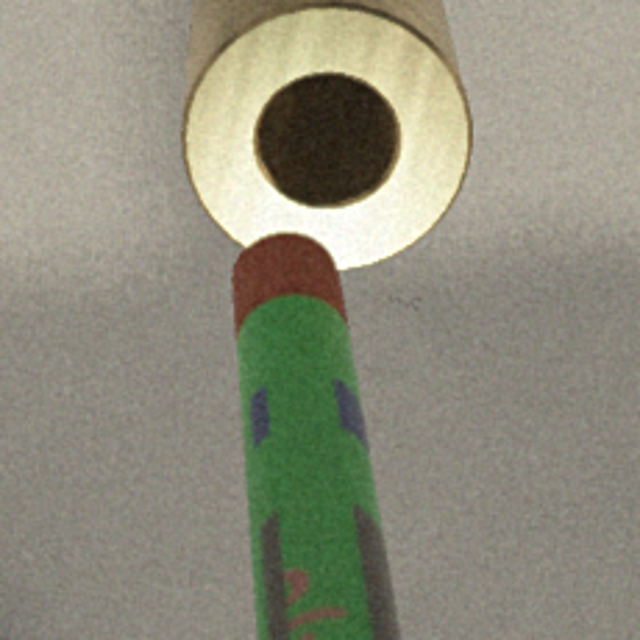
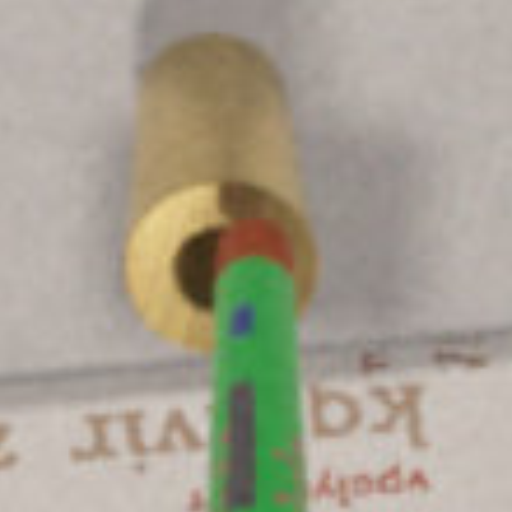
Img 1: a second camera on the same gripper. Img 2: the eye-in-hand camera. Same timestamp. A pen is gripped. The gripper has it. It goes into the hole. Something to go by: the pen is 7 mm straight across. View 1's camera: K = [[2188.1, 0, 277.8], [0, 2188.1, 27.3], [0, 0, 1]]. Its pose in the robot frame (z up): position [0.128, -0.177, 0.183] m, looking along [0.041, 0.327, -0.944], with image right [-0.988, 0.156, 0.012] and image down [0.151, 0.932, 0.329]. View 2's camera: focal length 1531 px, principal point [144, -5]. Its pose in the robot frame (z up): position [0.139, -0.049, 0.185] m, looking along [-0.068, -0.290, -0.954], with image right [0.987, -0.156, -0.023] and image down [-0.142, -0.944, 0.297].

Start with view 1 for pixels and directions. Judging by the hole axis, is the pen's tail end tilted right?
yes
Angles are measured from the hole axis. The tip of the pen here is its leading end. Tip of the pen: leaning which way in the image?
Left
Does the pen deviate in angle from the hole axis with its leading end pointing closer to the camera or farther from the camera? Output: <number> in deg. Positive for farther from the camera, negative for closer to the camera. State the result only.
-2
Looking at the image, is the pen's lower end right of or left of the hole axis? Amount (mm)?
left, 3.3 mm
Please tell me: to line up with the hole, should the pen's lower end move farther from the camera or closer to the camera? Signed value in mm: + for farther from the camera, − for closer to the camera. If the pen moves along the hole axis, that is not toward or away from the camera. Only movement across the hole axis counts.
-6.0
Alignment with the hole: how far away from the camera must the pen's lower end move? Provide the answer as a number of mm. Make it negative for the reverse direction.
-6.0
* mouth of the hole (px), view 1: [327, 141]
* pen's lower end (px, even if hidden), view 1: [284, 271]
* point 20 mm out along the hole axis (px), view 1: [338, 270]
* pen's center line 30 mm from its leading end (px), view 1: [316, 539]
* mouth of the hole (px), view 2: [220, 270]
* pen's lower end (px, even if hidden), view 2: [254, 247]
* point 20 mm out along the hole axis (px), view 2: [226, 376]
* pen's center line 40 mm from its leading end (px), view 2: [257, 486]
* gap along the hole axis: 7.2 mm
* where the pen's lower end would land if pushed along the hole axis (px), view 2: [251, 214]
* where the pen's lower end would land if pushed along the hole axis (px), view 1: [283, 225]
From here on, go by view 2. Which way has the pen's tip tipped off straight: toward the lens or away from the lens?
Away from the lens, by 3°.
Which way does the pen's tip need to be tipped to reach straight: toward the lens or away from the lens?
Toward the lens, by 3°.
